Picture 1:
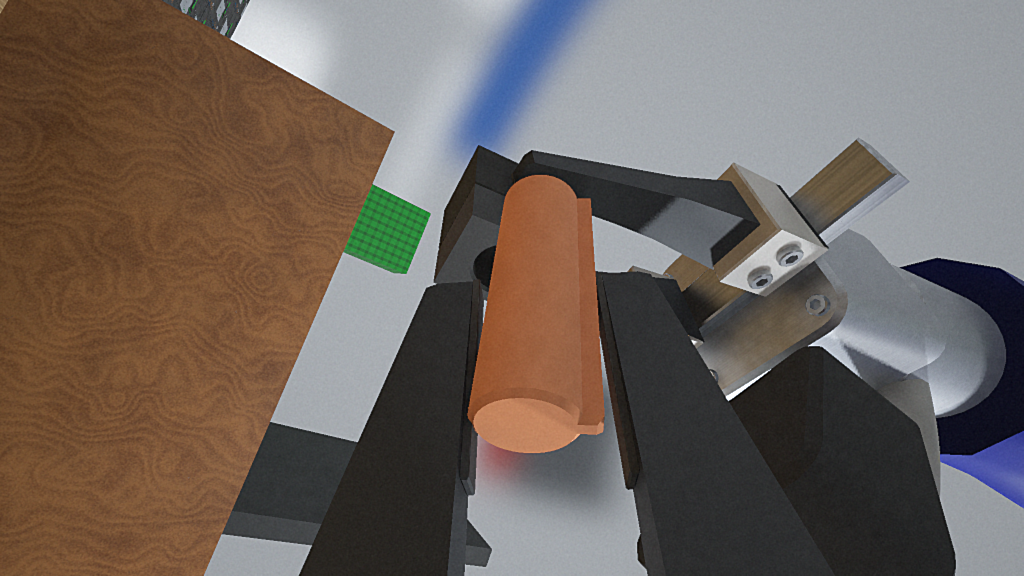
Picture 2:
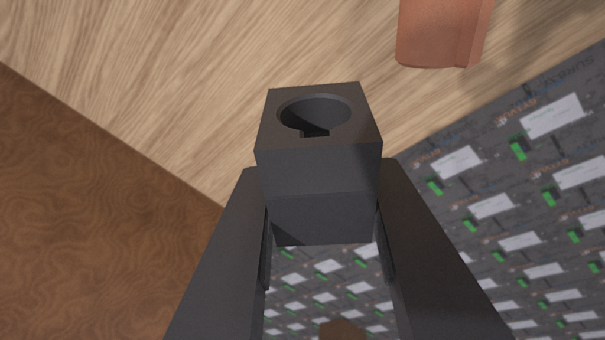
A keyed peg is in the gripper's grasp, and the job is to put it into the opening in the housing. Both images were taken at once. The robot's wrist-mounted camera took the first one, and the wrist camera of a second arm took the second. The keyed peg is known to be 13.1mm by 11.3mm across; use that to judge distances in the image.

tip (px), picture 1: (540, 205)
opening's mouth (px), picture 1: (505, 271)
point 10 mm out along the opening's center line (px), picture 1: (505, 310)
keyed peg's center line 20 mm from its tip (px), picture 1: (534, 296)
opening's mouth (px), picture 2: (315, 110)
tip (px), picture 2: (429, 61)
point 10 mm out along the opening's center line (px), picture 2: (311, 49)
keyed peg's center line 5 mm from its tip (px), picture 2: (434, 28)
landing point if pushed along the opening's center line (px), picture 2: (423, 91)
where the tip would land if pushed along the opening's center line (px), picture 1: (539, 185)
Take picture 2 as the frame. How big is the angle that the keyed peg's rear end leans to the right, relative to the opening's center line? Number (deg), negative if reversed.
-1
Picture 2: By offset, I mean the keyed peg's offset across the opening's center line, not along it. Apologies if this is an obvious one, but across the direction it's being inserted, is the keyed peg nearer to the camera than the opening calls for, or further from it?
further
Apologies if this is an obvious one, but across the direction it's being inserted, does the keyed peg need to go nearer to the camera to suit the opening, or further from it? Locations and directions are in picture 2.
nearer
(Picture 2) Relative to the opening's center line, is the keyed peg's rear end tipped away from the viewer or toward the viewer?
away
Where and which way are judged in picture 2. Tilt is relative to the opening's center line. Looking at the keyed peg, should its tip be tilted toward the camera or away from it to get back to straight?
away
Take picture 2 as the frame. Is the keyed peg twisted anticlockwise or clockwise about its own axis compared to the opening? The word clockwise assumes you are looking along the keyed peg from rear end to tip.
anticlockwise
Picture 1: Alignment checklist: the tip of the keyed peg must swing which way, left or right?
left
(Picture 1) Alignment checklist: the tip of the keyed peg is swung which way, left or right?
right
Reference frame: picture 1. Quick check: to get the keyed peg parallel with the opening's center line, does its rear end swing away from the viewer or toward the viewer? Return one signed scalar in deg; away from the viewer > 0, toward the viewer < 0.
3
